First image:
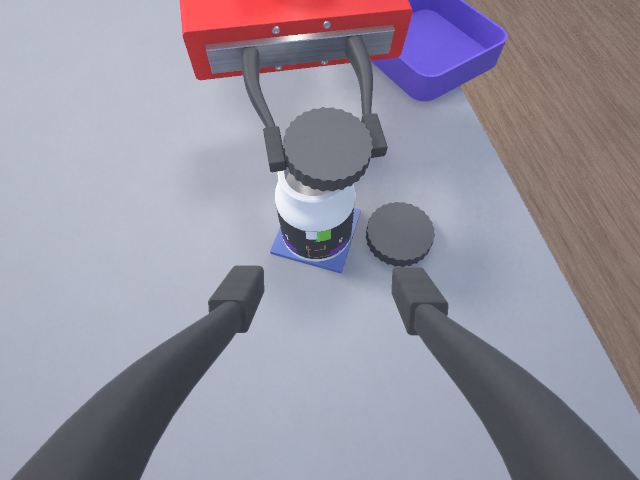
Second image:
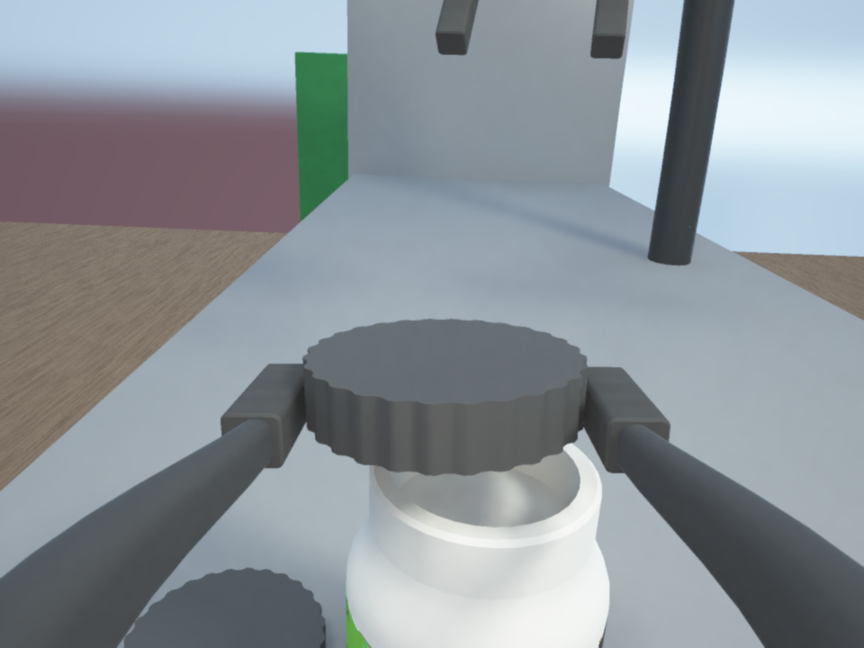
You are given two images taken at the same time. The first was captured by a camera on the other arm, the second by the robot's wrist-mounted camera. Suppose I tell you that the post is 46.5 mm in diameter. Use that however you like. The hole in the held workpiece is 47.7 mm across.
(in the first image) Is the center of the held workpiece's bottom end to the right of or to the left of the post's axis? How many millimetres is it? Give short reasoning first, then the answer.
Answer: Lower end at (327, 154), post at (313, 171)
Gap along the axis ≈ 12.9 mm
Pushed straight on, it lands at (327, 167)
Its miss has a component of 13.2 px right
Scale that way ≈ 1.57 px/mm
Offset = 13.2 / 1.57 = 8.4 mm
So: 8.4 mm right

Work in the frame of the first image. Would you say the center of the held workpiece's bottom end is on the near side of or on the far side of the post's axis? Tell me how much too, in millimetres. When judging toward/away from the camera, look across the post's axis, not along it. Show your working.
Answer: The first image: lower end at (327, 154), post at (313, 171)
The second image: lower end at (444, 410), post at (484, 466)
Let g be the gap along the axis, d the offset away from the first image's camera, and s the offset to the right in the first image
s ≈ 8.4 mm
In the first image it looks 9.9 mm out along the axis: 0.62 g + 0.79 d - 0.02 s = 9.9
In the second image it looks 9.8 mm out along the axis: 0.84 g - 0.54 d + 0.04 s = 9.8
Solving: g = 12.9 mm, d = 2.6 mm
So: 2.6 mm to the far side

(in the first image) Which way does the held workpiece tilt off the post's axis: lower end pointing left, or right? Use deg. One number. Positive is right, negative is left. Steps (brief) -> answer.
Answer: Lower end at (327, 154)
10 mm back along its center line: (327, 144)
If it were straight, that would be at (327, 142)
The difference has a component of 0.9 px right
At about 1.7 px/mm, that's 0.9 / 1.7 = 0.5 mm
Its top leans asin(0.5 / 10) = 3° that way, so its lower end points left
So: -3

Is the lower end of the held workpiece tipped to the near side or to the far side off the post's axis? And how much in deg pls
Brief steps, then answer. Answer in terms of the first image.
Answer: If it were straight, the held workpiece would be seen about 41° from end-on
It's seen about 36° from end-on
Its top leans 41 - 36 = 5° to the near side, so its lower end points to the far side
So: 5 degrees to the far side
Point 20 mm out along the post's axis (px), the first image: (312, 150)
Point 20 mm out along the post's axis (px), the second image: (491, 375)
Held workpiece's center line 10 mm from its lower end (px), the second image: (444, 360)
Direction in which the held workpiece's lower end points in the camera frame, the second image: [0.00, 0.97, 0.25]
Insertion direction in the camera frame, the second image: [-0.04, 0.94, 0.34]
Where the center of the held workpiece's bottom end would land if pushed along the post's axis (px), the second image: (441, 467)

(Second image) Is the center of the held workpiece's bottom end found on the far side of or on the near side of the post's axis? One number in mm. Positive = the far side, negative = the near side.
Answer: -1.7

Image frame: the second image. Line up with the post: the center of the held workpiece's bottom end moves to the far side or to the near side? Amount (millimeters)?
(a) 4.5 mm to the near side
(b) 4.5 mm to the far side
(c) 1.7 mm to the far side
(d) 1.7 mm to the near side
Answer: c
